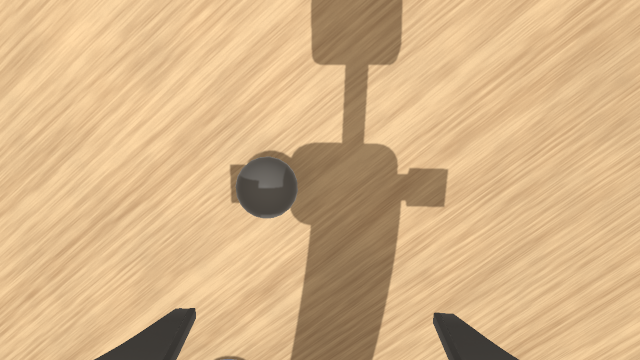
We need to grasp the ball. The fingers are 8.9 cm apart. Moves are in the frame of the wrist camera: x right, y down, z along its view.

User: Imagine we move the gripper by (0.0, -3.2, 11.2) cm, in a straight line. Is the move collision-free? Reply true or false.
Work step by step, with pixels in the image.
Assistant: Path of the gripper's tip: (314, 315) to (316, 208)
Height above the table: 16.7 cm to 5.0 cm
Nothing is in the way.
Answer: true

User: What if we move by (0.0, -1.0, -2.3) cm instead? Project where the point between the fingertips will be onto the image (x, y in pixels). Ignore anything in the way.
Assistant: (313, 306)

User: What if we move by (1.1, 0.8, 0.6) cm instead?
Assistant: (344, 331)

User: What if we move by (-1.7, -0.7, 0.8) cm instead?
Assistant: (272, 289)
